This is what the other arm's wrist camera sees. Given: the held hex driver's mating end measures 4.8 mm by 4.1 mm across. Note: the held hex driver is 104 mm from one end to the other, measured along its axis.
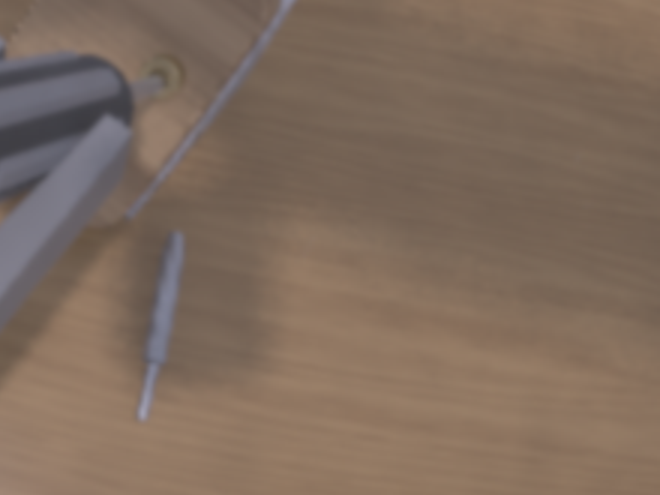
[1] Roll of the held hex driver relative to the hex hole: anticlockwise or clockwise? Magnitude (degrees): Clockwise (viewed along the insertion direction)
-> Can't tell exactly from this view: probably between 1° clockwise and 39° anticlockwise. I'd look again from closer, or from another side.
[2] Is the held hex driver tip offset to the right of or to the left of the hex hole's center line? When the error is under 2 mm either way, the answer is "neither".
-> neither
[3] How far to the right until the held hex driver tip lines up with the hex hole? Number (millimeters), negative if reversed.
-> -1.2
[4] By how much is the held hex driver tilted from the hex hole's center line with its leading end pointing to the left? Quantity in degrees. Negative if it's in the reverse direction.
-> -3
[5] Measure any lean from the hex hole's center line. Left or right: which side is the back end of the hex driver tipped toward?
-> Left
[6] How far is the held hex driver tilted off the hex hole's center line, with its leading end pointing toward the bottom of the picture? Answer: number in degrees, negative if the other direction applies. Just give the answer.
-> +6
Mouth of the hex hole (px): (158,79)
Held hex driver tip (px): (155,84)
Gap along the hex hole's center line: 5.8 mm
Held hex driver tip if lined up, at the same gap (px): (151,84)
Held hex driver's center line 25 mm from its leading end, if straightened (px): (122,109)
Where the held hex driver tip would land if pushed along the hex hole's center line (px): (162,79)
